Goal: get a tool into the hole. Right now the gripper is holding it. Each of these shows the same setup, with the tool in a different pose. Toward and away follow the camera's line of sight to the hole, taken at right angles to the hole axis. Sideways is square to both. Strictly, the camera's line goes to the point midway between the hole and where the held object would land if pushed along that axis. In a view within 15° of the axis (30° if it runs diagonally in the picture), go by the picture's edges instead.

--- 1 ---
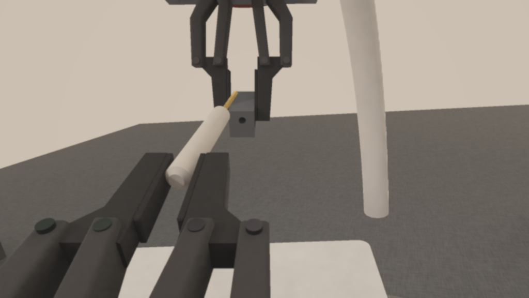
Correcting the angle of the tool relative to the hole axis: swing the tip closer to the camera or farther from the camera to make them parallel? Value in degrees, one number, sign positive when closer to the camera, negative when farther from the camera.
0

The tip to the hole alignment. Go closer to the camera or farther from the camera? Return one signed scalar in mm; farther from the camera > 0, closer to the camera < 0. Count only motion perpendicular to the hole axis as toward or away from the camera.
23

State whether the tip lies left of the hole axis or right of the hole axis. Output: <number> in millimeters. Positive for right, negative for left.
-7
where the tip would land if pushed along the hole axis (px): x=237, y=86
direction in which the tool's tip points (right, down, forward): [0.13, -0.47, 0.87]
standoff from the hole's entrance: 8 mm

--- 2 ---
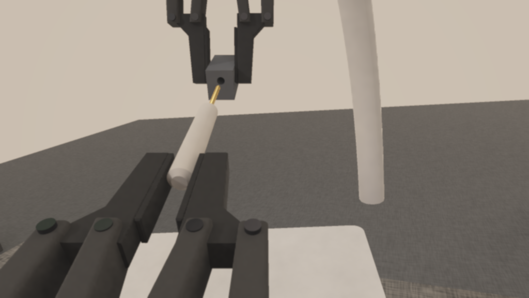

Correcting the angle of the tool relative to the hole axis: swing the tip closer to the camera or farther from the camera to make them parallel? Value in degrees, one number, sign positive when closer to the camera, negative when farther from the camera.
0

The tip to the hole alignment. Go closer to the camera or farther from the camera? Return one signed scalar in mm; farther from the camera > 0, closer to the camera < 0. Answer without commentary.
0

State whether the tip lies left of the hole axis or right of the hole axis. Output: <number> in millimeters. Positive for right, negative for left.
0
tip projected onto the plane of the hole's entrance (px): x=220, y=80
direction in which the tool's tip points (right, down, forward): [0.01, -0.51, 0.86]
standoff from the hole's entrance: 9 mm
